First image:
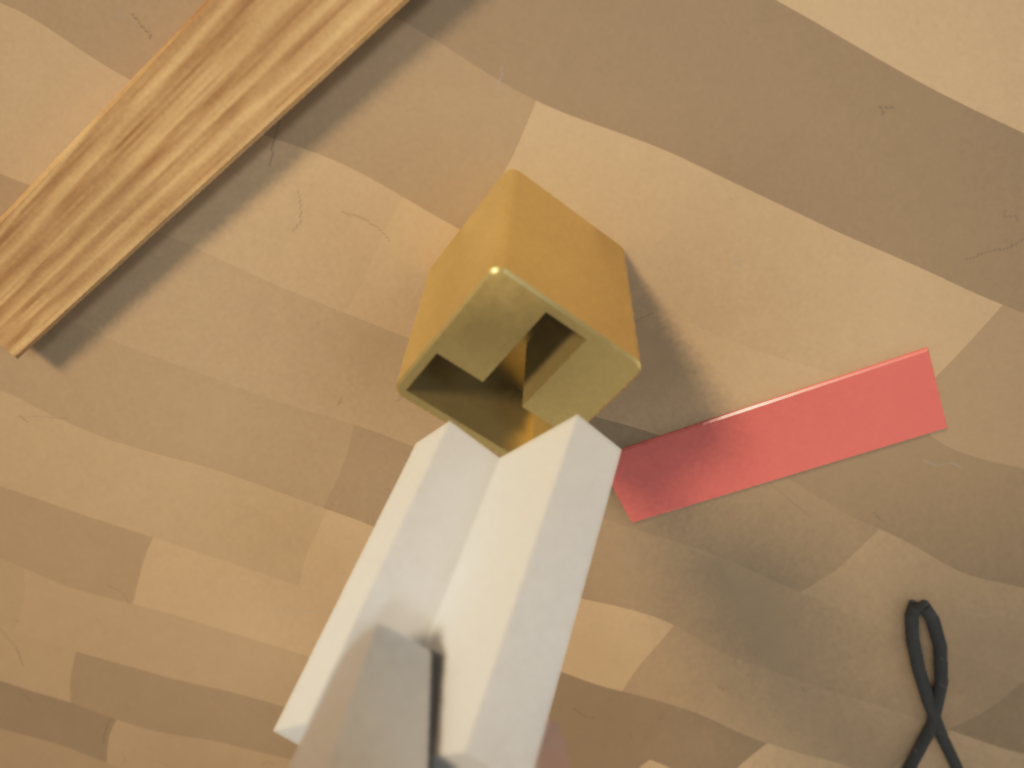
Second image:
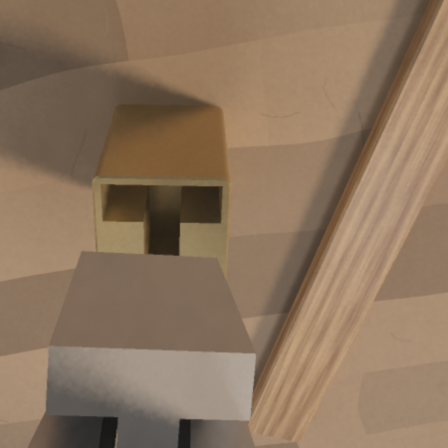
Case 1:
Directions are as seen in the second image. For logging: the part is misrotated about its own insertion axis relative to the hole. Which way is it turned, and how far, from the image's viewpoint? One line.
clockwise 4 degrees
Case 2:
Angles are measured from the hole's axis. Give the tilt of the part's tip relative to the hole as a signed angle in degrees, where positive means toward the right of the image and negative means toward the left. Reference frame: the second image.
-3°
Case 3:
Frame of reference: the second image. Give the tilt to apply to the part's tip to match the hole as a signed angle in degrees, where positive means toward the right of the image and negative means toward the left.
+3°
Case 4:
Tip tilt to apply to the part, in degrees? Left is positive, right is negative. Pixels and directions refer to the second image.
-3°
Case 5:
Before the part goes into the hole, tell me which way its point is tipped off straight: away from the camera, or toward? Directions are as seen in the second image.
Away
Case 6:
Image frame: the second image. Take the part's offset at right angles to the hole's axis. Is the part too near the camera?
No
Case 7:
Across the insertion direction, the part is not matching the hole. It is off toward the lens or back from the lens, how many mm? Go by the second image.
Back from the lens, 3.3 mm.
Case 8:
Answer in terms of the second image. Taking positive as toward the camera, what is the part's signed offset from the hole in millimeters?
-3.3 mm
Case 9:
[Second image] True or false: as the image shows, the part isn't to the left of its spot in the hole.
False
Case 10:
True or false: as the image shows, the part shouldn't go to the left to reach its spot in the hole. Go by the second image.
True
